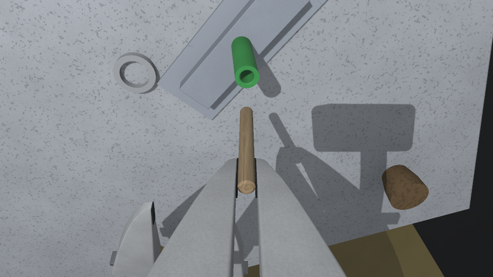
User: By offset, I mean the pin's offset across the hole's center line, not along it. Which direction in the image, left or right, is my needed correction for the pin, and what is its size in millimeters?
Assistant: Right, 3 mm
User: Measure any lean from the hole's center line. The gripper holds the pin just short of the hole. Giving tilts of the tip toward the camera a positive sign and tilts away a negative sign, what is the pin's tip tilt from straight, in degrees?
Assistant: -5°
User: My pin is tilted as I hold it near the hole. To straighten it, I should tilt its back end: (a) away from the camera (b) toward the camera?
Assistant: a
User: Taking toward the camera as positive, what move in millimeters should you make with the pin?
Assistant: 16 mm
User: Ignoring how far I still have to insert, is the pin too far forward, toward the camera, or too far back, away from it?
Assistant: It's too far back.
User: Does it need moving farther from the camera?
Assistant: No.
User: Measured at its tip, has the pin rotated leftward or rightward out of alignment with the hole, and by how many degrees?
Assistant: Rightward, 4°
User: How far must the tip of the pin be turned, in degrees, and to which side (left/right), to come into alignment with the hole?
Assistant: 4 degrees, left
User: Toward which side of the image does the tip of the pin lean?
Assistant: Right
